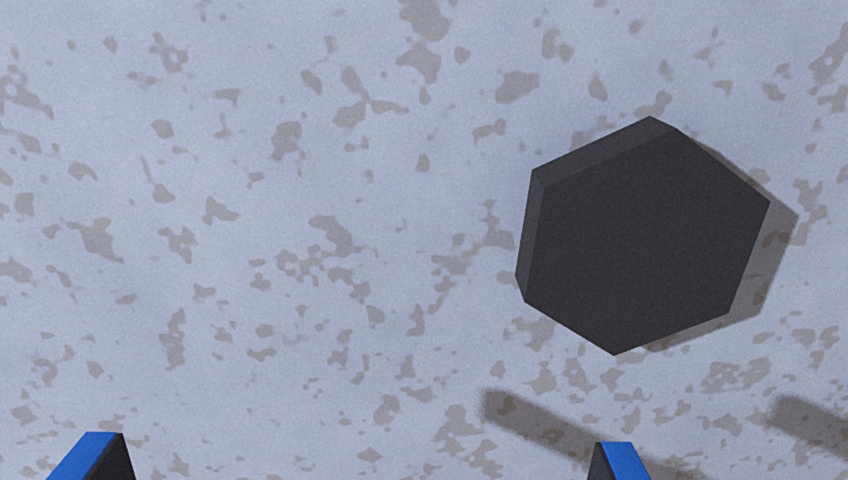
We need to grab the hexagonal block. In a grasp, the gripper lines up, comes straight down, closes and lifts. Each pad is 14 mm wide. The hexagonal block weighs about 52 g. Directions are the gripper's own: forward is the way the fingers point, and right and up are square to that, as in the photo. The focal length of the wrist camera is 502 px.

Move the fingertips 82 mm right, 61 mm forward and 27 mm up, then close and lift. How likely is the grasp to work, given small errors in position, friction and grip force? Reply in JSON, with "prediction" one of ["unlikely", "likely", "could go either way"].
{"prediction": "likely"}

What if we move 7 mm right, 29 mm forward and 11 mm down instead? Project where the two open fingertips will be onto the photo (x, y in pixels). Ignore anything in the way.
(221, 399) and (576, 406)

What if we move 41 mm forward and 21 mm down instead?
(217, 397) and (536, 403)

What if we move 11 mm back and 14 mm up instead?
(81, 446) and (620, 456)
